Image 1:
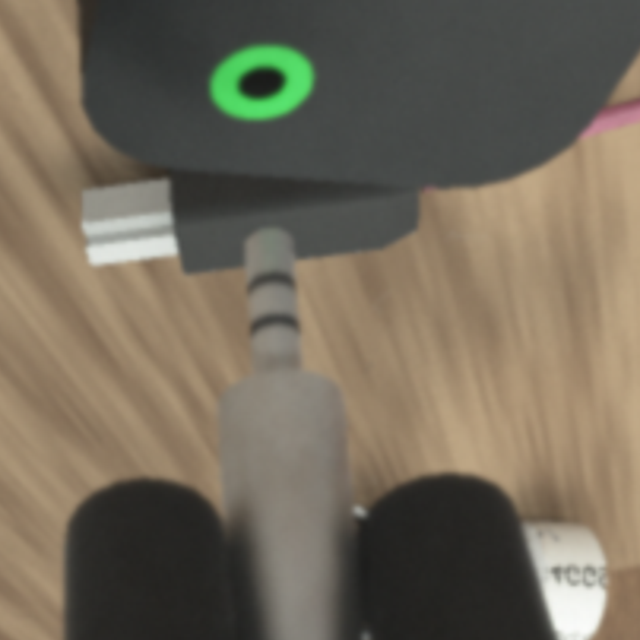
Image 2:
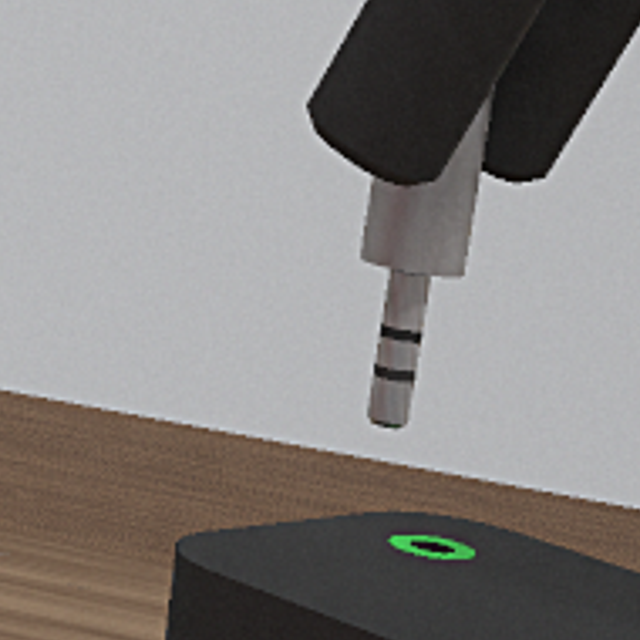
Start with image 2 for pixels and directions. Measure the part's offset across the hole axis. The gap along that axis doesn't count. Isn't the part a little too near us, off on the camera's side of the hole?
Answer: No
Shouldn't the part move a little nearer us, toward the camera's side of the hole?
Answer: Yes
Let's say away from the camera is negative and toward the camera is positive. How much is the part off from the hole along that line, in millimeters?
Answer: -2.3 mm
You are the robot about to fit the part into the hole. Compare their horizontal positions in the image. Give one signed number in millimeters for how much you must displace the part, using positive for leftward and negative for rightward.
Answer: -5.0 mm
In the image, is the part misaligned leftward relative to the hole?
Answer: Yes
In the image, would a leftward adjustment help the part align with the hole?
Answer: No
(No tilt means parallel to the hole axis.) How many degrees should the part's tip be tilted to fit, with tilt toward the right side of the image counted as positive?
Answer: 2°
